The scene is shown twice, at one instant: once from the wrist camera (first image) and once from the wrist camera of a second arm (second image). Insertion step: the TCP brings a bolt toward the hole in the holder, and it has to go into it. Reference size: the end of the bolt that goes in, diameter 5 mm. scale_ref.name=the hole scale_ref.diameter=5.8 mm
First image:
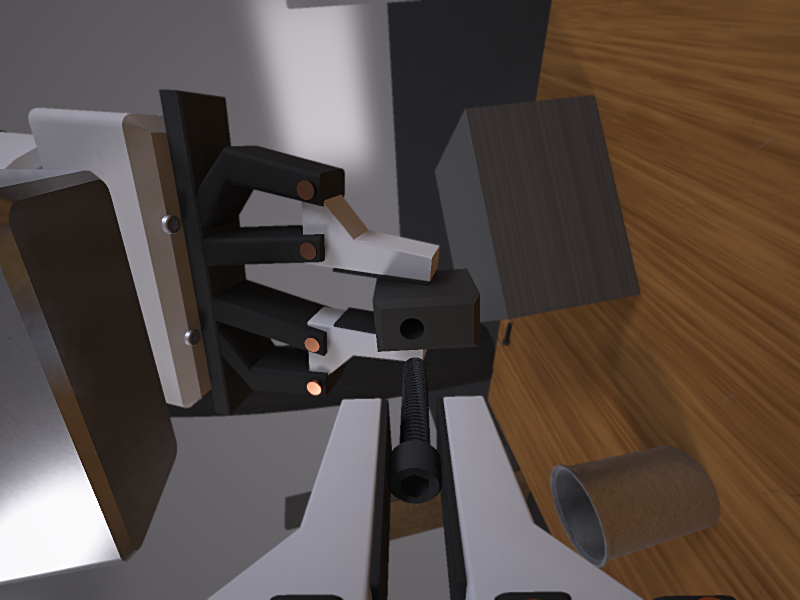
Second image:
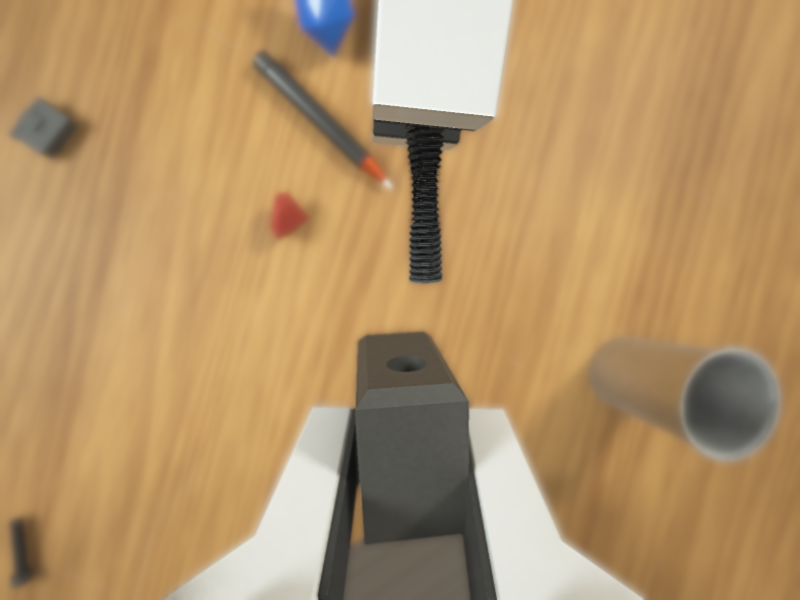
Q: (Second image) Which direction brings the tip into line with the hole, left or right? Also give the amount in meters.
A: Left, 0.0029 m

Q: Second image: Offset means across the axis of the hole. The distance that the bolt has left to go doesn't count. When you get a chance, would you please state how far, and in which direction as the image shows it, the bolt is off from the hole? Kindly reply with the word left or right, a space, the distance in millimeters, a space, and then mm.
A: right 2.9 mm

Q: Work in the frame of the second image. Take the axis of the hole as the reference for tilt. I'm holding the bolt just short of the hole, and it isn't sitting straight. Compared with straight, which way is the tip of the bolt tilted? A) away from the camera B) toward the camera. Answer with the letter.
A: A

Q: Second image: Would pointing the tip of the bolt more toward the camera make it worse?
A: No

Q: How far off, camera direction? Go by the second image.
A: 0.6 mm too far from the camera.

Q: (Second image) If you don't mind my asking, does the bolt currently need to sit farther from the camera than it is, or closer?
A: closer
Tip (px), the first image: (415, 366)
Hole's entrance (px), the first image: (412, 329)
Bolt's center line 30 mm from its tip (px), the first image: (414, 485)
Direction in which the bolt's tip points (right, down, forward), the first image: [0.04, -0.38, 0.92]
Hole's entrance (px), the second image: (406, 363)
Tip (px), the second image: (425, 280)
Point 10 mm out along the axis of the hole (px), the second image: (404, 294)
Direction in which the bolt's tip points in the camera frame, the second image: [0.02, 0.97, 0.26]
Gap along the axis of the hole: 0.0118 m
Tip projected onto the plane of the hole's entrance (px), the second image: (426, 361)
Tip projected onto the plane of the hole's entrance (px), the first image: (413, 340)

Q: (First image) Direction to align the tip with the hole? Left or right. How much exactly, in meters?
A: Left, 0.0003 m

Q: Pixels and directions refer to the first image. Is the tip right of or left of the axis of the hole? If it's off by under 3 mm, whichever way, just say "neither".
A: neither
